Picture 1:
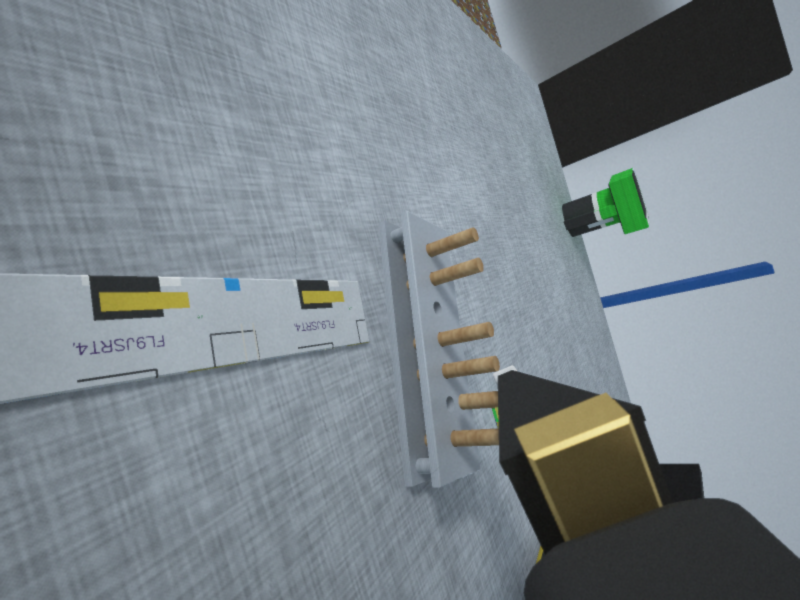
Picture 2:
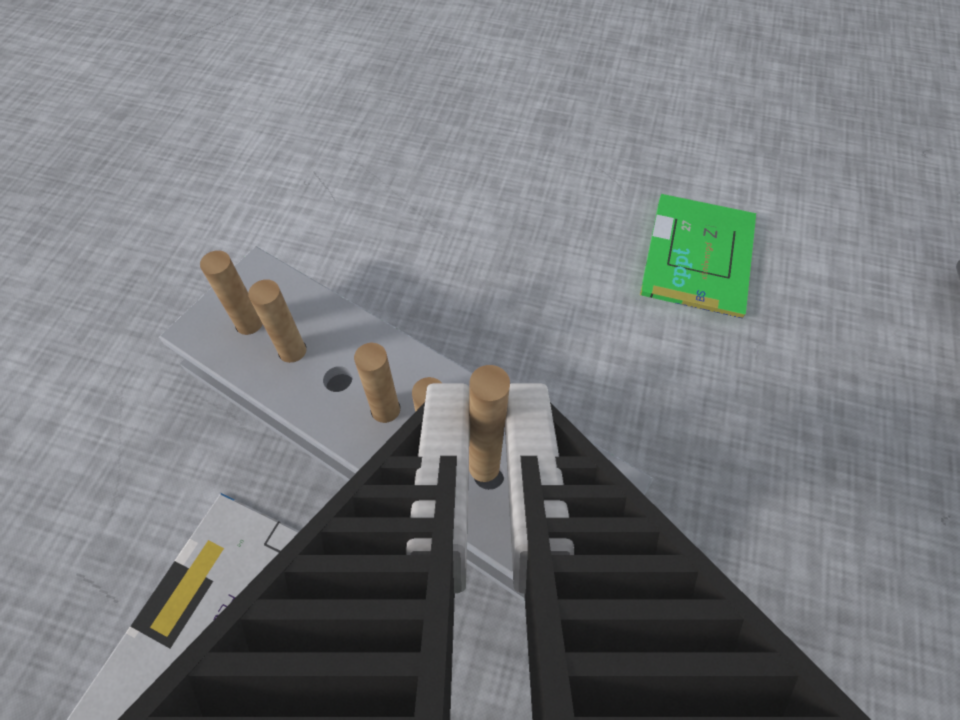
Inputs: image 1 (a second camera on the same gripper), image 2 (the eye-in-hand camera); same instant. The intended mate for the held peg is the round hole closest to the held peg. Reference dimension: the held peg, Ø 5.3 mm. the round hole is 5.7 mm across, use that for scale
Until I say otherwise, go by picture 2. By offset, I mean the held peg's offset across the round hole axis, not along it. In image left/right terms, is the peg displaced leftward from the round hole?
Yes

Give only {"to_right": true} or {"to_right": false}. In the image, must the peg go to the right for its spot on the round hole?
{"to_right": true}

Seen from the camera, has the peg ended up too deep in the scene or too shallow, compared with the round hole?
Too shallow

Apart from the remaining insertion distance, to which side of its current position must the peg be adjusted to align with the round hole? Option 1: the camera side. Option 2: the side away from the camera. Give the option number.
2

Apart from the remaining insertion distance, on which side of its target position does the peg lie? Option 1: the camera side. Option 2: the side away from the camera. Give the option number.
1
